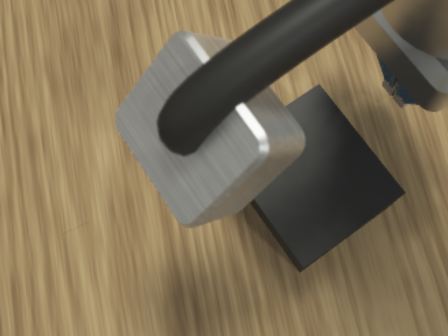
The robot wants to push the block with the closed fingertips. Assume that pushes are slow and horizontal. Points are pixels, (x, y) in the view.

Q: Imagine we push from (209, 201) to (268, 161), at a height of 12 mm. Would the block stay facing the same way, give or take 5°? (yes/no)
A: no

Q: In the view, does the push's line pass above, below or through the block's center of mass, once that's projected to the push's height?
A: Above it

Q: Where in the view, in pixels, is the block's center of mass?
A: (309, 181)

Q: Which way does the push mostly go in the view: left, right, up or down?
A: right
